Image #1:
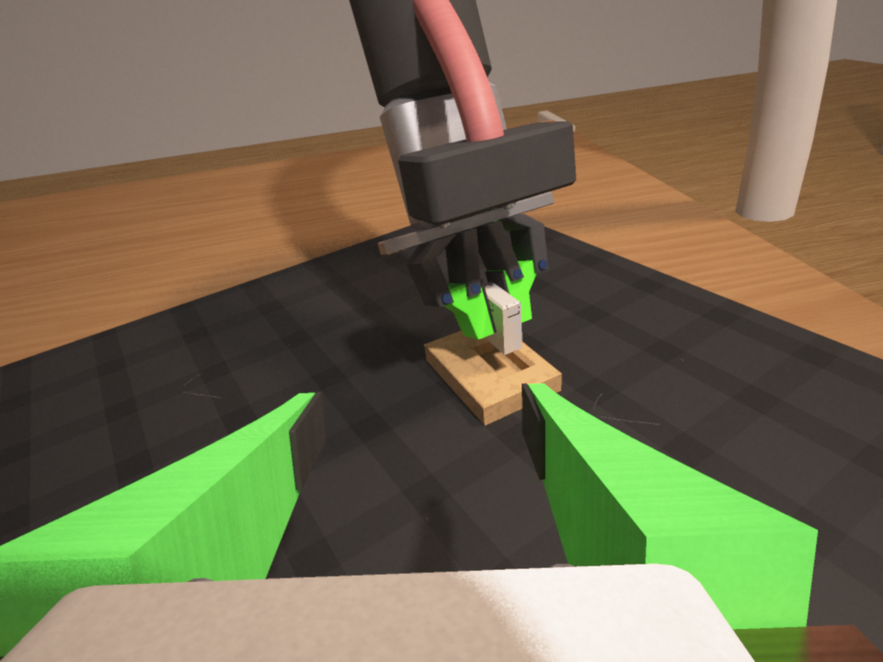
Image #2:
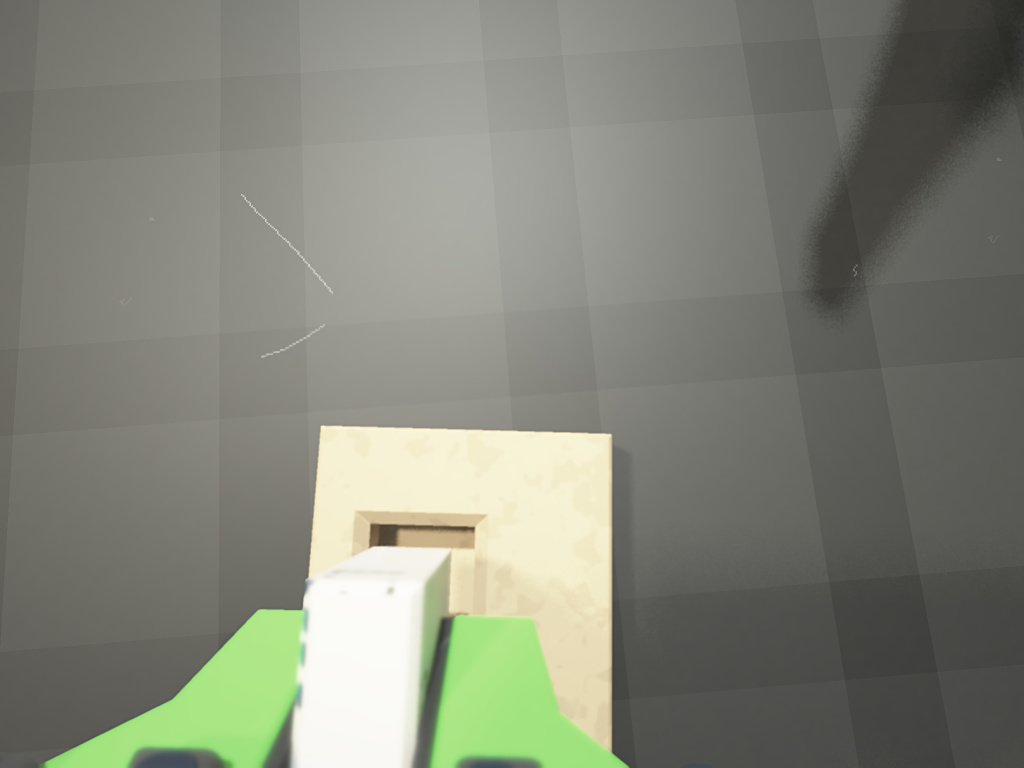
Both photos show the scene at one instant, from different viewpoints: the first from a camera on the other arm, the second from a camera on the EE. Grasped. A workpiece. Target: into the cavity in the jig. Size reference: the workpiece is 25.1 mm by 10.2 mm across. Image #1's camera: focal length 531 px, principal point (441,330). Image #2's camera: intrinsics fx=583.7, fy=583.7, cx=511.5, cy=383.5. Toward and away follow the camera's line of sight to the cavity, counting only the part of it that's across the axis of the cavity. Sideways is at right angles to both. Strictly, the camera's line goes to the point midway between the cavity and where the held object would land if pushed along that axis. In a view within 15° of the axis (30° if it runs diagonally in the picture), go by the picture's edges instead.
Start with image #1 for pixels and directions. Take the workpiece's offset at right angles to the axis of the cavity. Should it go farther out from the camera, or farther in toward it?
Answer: Farther out from the camera, 1.0 mm.

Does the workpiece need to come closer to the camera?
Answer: No.

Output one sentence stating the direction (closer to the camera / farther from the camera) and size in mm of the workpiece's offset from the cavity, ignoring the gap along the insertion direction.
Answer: The workpiece is 1.0 mm closer to the camera.
